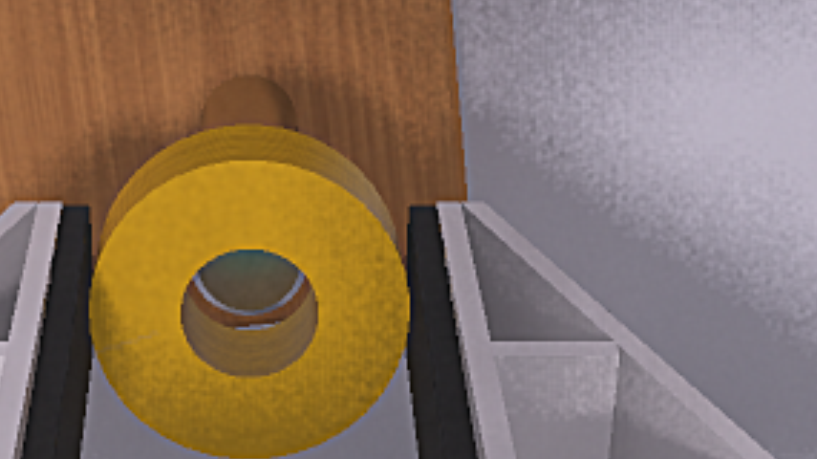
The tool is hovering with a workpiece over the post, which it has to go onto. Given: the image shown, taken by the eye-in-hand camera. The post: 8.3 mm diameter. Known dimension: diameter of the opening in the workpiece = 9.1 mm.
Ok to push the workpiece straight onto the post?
Yes. It's lined up and straight, so push it straight on.
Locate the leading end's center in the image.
(248, 269)
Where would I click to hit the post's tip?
(248, 262)
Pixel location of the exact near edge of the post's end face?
(248, 214)
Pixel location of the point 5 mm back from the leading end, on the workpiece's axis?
(249, 295)
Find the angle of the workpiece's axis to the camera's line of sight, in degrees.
20°
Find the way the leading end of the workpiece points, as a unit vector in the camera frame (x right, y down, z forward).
[-0.01, -0.35, 0.94]
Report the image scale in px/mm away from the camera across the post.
13.4
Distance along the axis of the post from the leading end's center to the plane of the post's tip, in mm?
1.5 mm
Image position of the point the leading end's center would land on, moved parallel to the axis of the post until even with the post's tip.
(248, 262)
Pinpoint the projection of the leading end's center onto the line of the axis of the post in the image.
(248, 270)
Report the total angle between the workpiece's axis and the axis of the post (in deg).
0°
